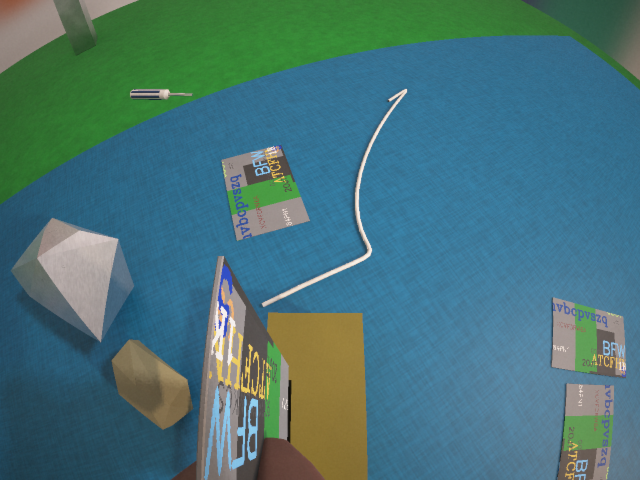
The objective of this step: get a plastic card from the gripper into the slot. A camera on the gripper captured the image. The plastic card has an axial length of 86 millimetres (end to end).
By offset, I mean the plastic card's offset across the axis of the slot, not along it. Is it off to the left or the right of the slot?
right

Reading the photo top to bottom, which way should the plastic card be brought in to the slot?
Toward the bottom

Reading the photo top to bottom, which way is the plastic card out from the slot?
Toward the top
